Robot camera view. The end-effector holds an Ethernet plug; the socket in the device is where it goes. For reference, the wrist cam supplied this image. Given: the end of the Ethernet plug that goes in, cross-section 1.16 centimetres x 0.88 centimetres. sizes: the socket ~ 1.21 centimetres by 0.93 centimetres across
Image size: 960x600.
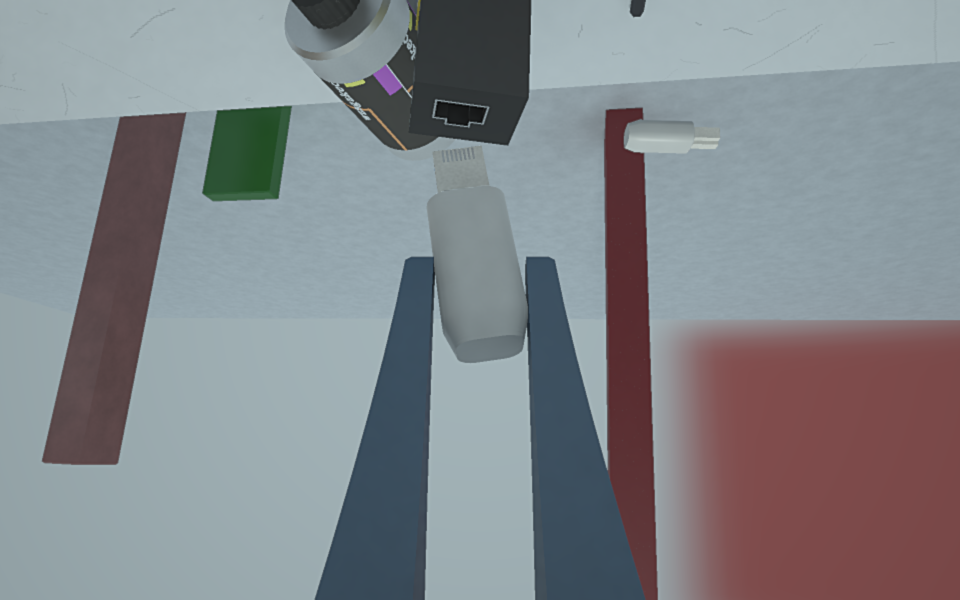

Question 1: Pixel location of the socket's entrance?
(460, 112)
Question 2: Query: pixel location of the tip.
(457, 157)
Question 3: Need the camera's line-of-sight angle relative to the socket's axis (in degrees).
58°
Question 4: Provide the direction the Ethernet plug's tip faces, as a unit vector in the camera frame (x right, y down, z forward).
[-0.14, -0.86, 0.48]
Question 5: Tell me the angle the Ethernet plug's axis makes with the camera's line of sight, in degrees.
48°
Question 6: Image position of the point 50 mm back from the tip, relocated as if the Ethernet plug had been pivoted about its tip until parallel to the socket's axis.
(445, 366)
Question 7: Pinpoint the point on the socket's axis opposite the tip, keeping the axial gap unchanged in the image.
(457, 157)
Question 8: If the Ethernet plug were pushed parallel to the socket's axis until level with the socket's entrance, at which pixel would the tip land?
(460, 111)
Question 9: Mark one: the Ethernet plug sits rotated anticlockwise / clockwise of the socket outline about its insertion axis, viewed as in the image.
anticlockwise
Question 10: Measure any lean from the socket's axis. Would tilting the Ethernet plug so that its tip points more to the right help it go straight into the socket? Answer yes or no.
yes
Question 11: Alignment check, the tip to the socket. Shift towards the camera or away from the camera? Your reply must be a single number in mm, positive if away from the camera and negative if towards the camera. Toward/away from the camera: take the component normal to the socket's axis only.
0.1
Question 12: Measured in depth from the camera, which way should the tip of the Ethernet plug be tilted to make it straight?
Toward the camera
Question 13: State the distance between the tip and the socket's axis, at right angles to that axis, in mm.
0.1 mm
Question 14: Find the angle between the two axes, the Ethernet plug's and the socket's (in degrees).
18°
